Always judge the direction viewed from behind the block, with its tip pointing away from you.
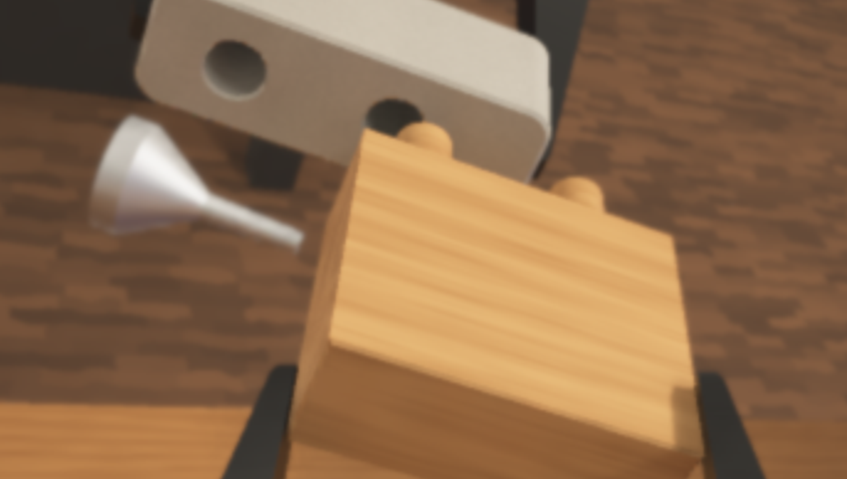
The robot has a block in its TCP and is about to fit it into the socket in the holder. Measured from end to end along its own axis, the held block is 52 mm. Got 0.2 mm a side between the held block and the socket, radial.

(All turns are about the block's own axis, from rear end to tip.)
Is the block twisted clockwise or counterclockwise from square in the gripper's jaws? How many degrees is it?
Clockwise, 22°
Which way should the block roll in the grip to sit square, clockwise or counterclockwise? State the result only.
Counterclockwise
